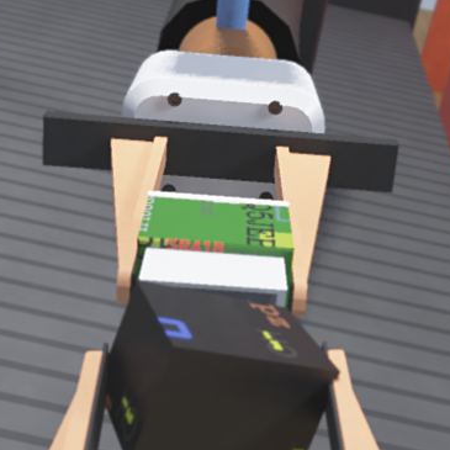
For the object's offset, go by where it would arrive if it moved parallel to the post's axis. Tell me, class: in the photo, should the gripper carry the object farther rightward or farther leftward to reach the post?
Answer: It should carry it farther rightward.
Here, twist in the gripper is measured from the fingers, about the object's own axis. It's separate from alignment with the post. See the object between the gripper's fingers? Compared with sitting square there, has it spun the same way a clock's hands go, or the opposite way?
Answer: It has spun the same way as a clock's hands, by 21°.
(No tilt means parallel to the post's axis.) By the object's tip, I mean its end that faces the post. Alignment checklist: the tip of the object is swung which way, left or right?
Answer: left
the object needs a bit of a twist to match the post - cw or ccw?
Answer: ccw
